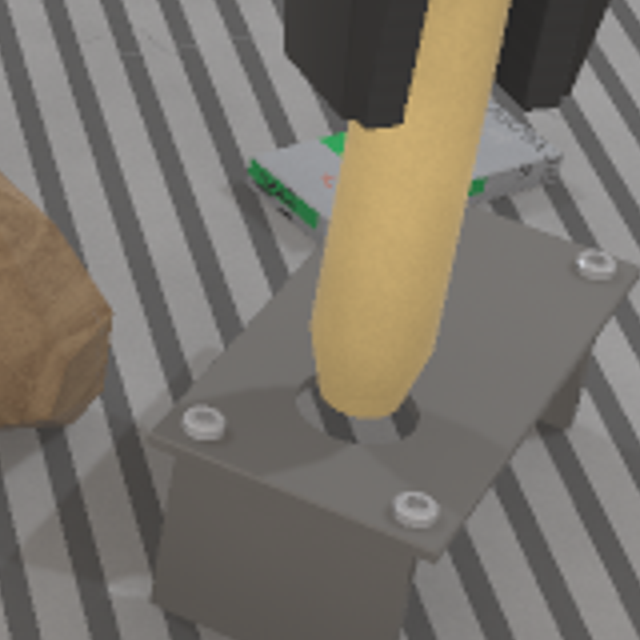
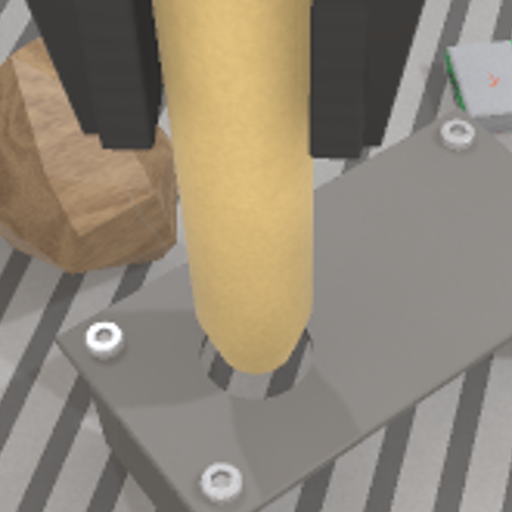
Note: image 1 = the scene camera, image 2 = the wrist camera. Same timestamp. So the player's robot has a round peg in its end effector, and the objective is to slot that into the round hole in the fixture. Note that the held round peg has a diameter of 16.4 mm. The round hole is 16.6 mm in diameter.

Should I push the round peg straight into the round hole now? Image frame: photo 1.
Yes. It's lined up and straight, so slide it straight in.
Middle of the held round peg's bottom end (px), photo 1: (360, 393)
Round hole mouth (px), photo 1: (357, 406)
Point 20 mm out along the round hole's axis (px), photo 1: (383, 284)
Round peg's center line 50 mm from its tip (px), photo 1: (426, 71)
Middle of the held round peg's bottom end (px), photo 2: (256, 342)
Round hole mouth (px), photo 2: (257, 351)
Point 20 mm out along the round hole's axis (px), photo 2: (252, 266)
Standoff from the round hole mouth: 2.2 mm
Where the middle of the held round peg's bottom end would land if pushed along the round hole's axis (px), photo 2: (256, 351)
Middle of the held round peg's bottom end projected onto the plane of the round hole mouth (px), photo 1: (357, 406)
